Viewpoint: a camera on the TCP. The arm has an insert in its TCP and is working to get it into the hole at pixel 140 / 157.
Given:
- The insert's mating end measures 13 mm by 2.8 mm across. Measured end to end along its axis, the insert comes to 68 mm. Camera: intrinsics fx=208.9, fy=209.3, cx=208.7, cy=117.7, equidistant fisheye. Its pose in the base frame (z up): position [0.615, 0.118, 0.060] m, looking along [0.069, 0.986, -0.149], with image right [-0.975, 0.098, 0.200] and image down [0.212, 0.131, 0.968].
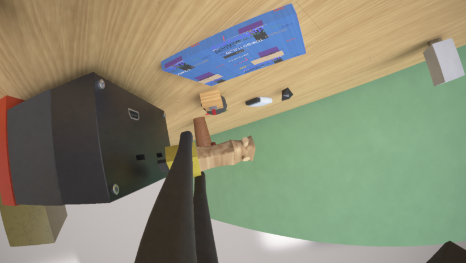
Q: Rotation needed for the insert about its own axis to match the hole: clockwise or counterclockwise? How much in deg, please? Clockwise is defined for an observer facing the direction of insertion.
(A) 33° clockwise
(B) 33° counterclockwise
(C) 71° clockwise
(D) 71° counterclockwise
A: B
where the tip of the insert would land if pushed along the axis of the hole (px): (151, 167)

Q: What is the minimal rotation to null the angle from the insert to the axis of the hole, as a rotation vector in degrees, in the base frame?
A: [0, 0, 9]
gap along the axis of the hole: 6.2 mm

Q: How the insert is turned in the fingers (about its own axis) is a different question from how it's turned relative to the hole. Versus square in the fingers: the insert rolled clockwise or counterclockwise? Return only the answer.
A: counterclockwise

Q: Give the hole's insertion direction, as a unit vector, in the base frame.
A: [1.00, 0.00, 0.00]
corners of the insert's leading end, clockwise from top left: (157, 160), (161, 169), (161, 172), (157, 164)

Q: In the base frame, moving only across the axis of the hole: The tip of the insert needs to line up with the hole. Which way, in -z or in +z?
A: -z

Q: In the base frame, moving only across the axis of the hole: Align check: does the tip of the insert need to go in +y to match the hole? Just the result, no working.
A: no
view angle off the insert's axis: 79°
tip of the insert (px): (159, 166)
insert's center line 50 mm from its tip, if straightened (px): (228, 153)

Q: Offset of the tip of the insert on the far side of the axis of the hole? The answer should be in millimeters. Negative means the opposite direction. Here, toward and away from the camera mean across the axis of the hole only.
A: 15.3
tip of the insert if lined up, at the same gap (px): (149, 155)

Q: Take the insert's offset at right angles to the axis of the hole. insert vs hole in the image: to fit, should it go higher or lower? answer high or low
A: high

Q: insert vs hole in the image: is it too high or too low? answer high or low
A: low

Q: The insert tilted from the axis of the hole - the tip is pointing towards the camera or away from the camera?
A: towards

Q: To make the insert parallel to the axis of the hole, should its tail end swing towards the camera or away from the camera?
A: towards
